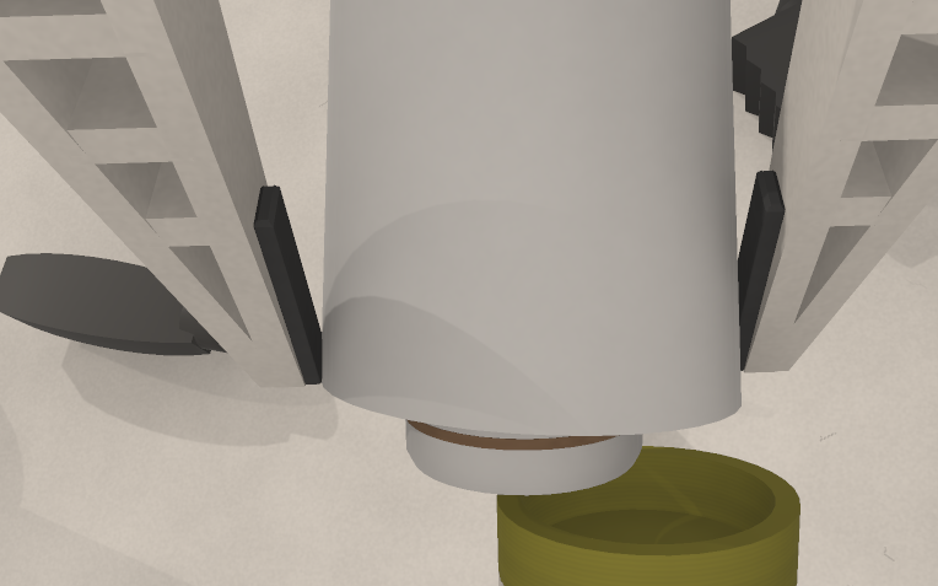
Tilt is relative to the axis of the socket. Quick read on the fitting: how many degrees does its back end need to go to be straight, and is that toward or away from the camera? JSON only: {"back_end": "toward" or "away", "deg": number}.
{"back_end": "away", "deg": 2}

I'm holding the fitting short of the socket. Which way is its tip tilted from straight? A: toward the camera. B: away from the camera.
B

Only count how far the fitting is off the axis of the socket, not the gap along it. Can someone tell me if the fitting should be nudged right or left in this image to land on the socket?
It should be nudged right.

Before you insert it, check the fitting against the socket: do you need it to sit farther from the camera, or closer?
Farther

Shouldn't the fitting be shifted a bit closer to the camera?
No

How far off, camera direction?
1.8 mm too close to the camera.
